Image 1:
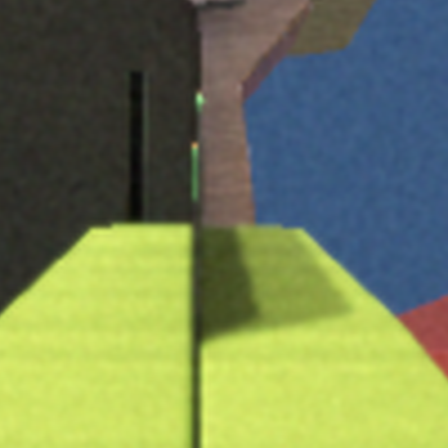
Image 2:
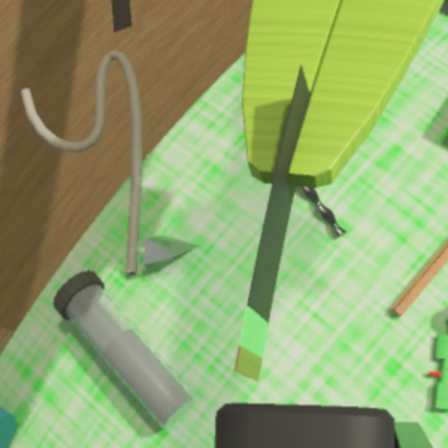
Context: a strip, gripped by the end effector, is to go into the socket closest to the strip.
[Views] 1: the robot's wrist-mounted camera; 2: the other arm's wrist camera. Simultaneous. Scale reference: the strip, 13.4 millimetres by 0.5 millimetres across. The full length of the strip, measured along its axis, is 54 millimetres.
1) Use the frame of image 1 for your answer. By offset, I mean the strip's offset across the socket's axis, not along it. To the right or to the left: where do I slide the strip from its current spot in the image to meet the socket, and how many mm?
To the left, 5.0 mm

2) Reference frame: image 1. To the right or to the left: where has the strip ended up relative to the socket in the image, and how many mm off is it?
To the right, 5.0 mm

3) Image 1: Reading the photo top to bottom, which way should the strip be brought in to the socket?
Toward the top

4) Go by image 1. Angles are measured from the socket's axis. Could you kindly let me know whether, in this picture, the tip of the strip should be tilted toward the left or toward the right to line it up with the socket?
The tip should be tilted toward the left.

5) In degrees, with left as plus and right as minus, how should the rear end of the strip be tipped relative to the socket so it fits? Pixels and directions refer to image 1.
-7°
